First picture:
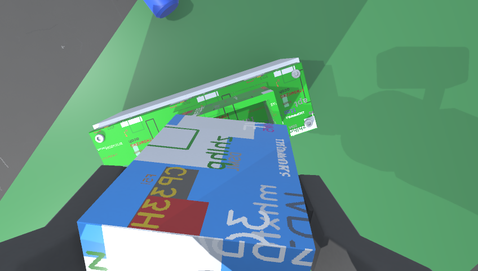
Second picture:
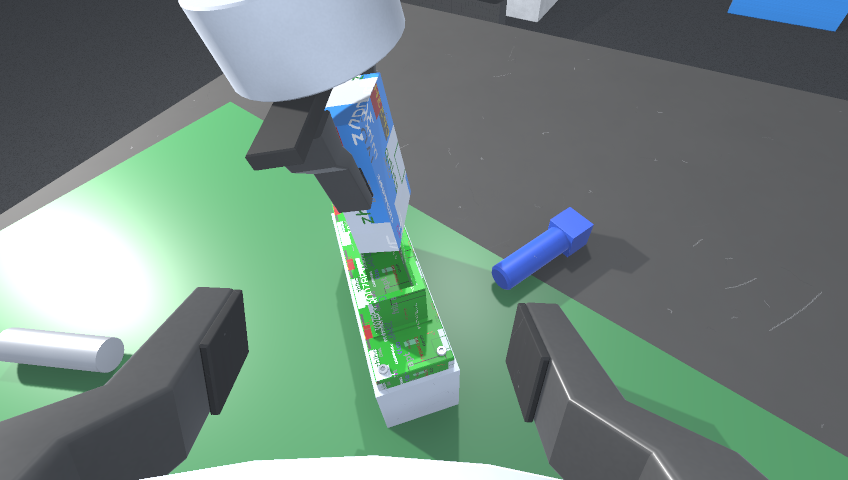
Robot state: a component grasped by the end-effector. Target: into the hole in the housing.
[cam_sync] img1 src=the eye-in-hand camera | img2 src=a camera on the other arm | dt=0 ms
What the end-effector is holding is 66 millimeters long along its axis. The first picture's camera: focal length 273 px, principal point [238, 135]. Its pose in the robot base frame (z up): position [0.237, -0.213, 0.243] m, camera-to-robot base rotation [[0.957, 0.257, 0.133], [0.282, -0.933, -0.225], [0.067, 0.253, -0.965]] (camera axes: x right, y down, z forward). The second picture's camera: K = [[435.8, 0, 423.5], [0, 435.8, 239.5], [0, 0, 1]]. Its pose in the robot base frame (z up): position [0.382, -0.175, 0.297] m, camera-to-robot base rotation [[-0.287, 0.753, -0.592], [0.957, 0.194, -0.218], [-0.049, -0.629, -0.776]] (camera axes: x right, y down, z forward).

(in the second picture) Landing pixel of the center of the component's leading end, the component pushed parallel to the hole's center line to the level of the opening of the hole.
[392, 253]
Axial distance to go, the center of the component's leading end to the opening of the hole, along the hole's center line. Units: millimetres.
27.3 mm
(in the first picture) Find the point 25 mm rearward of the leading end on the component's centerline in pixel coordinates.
[221, 170]
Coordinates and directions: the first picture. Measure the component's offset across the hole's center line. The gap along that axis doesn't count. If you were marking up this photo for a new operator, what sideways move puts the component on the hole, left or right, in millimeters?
Right, 1.1 mm
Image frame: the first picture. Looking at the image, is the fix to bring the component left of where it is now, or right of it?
The fix is to bring it right.
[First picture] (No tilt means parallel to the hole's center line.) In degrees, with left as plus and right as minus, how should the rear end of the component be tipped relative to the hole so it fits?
-8°
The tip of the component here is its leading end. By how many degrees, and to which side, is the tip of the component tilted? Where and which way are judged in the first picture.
8° to the right
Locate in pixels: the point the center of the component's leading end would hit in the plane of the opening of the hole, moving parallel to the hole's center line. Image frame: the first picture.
[227, 126]
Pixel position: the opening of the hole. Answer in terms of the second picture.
[383, 254]
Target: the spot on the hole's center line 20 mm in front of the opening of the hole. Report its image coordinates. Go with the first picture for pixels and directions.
[231, 147]
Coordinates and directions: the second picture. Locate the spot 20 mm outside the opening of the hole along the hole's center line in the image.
[378, 231]
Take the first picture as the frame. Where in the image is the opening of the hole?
[229, 136]
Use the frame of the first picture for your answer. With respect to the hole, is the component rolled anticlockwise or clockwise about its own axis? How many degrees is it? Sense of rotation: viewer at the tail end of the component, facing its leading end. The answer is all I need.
22° clockwise
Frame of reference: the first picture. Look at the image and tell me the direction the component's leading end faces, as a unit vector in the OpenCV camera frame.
[0.08, -0.39, 0.92]
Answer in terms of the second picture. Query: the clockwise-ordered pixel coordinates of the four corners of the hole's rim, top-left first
[353, 227], [392, 217], [417, 284], [372, 297]
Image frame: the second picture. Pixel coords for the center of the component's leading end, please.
[387, 220]
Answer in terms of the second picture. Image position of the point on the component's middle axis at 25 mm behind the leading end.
[374, 180]
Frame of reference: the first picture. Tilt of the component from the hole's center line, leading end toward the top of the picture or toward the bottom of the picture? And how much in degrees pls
8° up
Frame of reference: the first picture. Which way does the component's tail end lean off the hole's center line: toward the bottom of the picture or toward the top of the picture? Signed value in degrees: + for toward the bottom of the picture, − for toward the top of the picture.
8
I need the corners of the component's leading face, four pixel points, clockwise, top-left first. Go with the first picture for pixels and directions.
[176, 114], [286, 124], [279, 166], [176, 155]
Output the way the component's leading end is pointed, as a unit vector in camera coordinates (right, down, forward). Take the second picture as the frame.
[0.19, 0.72, 0.66]
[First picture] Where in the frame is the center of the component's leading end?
[229, 141]
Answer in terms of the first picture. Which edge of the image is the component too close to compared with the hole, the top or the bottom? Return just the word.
top
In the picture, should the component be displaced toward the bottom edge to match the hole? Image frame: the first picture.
Yes
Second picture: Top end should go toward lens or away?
toward
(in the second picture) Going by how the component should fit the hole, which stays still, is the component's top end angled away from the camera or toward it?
The top end is angled 10 degrees away from the camera.
